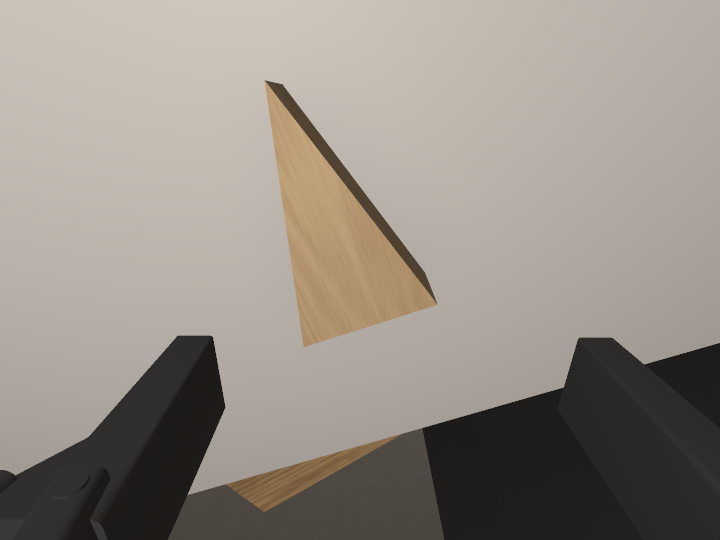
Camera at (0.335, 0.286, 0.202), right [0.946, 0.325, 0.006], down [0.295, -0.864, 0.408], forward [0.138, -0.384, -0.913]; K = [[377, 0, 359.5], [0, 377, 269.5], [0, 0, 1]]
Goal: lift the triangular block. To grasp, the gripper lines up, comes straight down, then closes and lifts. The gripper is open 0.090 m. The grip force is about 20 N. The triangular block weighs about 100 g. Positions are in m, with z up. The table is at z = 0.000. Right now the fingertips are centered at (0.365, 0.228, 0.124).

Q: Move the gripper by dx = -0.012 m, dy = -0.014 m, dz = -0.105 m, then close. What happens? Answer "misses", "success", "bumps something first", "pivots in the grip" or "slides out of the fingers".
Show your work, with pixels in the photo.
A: Open fingertips: (259, 256) and (431, 257)
Their height above the table: 0.019 m
Way in: clear.
The fingers overlap it by 0.020 m from their tips.
Width at the pads: 0.062 m
Once gripped, the pads press on it about 15° from head-on.
Weight: about 100 g
Center of mass: (341, 244), 0.010 m horizontally from the middle of where it's gripped
The pads can hold that.
Answer: success

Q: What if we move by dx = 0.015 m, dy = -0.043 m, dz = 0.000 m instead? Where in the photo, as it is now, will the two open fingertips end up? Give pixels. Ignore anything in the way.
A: (242, 492) and (535, 492)

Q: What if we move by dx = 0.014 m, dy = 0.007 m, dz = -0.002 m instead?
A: (278, 362) and (621, 364)

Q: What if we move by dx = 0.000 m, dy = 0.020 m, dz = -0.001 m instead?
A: (235, 309) and (610, 311)

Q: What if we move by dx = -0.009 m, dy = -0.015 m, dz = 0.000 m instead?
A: (177, 408) and (509, 410)

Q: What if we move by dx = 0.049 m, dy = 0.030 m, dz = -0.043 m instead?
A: (416, 262) and (672, 264)

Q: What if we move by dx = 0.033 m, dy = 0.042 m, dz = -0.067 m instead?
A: (382, 202) and (612, 204)

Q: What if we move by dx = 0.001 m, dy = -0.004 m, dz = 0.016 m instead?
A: (198, 434) and (598, 435)
